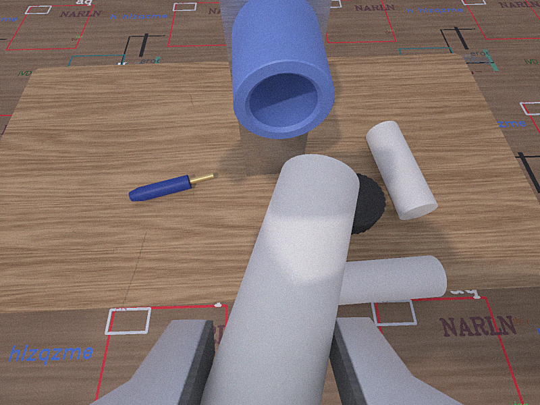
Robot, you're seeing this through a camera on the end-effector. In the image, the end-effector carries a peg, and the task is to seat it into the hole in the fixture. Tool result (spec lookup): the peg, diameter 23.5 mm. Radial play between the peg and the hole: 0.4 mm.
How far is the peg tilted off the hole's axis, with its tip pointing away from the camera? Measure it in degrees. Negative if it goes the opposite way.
+8
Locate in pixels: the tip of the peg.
(318, 181)
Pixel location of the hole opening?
(283, 106)
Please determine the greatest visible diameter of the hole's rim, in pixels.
70 px
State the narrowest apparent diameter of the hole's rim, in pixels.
52 px
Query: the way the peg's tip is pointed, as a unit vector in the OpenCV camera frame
[0.29, -0.84, 0.46]
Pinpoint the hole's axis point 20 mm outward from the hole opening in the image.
(289, 152)
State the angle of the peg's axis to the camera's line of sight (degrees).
55°
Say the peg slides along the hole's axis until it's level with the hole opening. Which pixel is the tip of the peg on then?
(305, 103)
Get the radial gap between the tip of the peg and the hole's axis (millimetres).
7.6 mm
